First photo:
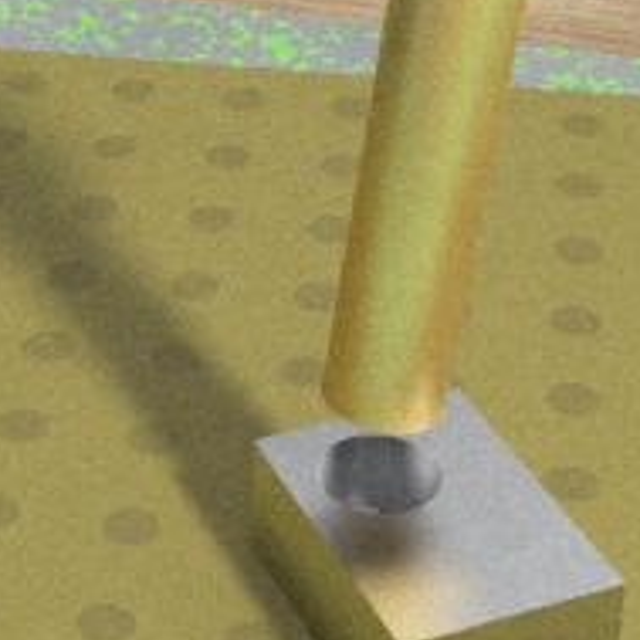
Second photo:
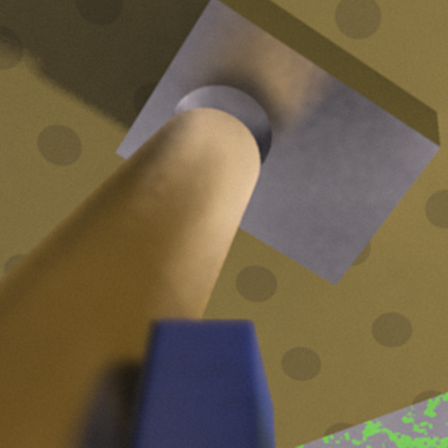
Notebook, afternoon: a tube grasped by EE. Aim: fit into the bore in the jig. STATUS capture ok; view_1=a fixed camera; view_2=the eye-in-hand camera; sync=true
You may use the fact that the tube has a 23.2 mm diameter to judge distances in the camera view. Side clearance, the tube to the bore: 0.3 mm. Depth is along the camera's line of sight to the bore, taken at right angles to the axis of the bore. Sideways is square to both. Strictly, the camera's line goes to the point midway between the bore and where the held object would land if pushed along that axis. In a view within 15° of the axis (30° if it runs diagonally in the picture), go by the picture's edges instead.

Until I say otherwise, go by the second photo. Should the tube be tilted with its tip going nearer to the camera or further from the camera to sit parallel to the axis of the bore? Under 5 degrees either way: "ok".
Nearer
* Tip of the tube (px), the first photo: (383, 399)
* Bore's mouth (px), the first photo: (379, 473)
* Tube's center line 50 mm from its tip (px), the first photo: (426, 162)
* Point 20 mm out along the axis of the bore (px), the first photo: (383, 389)
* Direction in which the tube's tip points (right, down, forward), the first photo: [-0.08, 0.90, 0.42]
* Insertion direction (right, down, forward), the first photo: [0.04, 0.87, 0.49]
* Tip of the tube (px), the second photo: (205, 161)
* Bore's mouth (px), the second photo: (220, 134)
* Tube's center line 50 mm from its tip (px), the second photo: (157, 231)
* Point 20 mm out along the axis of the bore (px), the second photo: (203, 165)
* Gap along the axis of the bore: 17.6 mm
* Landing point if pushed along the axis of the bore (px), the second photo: (220, 134)
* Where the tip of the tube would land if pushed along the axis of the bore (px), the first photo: (379, 473)
